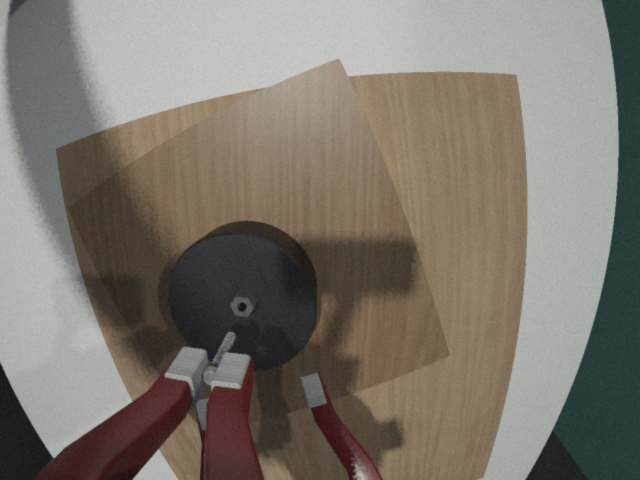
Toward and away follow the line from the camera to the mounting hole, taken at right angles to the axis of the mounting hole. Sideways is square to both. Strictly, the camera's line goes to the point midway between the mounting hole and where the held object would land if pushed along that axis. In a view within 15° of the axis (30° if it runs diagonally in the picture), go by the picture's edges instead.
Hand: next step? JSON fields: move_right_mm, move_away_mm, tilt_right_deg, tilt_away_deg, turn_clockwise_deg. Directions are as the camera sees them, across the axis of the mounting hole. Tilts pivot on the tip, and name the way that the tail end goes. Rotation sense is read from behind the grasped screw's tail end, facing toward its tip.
{"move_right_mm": -1.4, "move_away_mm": -2.1, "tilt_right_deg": 0, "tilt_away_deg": 1, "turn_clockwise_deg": 0}

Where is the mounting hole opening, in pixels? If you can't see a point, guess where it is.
[241, 307]

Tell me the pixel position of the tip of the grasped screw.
[231, 335]

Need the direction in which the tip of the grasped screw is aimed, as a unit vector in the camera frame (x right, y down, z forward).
[0.00, -0.24, 0.97]

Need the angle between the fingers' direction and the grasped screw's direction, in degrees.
1.0°

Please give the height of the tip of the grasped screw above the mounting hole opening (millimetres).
22 mm

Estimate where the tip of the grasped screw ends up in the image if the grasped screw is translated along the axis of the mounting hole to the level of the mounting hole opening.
[242, 311]

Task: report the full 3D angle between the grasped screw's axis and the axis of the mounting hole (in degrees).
0.9°
